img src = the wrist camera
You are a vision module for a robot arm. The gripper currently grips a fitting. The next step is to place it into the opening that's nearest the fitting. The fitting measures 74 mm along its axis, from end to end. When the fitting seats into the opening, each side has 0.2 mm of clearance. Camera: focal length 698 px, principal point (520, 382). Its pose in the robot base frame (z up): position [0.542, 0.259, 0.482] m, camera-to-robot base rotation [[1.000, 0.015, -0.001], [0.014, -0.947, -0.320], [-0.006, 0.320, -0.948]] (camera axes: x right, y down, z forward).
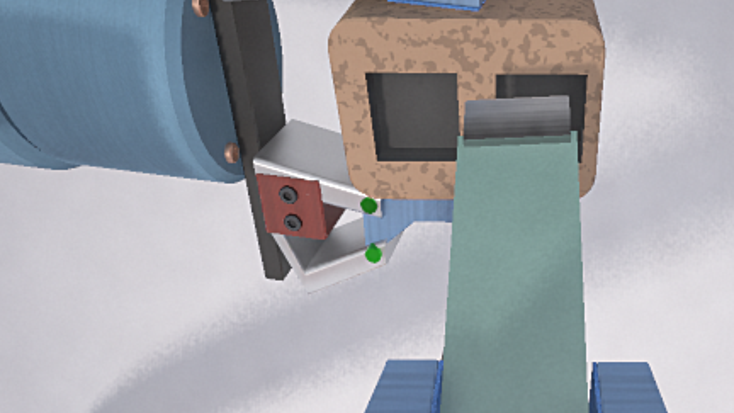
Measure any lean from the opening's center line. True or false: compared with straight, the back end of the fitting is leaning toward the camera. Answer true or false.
false

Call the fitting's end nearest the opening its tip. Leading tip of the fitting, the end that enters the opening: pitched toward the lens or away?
Toward the lens

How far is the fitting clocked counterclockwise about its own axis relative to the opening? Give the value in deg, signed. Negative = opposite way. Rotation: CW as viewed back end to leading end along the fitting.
4

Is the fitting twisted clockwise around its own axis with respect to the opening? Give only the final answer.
No

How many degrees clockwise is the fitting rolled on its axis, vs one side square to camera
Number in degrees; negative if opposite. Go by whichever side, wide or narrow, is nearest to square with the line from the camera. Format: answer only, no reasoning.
-4

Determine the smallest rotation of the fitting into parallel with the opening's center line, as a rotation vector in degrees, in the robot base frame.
[-21, 0, 0]

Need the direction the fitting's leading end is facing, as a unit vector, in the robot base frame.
[-0.01, 0.69, -0.72]

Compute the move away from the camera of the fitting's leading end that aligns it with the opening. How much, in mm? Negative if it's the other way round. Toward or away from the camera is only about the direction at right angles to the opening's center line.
4

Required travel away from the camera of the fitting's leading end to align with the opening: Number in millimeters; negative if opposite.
4

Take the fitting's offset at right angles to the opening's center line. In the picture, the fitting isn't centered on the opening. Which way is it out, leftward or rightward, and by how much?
Leftward, 4 mm

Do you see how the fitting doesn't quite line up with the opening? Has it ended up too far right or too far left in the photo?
It's ended up too far left.

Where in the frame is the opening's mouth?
(540, 120)

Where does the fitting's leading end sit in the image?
(520, 136)

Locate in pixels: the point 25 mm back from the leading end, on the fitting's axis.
(519, 232)

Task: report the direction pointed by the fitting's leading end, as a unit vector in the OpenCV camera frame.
[0.01, -0.88, 0.47]

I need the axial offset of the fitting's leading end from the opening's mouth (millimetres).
19

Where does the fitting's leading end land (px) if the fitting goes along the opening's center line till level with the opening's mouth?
(521, 102)

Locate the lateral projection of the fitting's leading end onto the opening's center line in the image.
(541, 155)
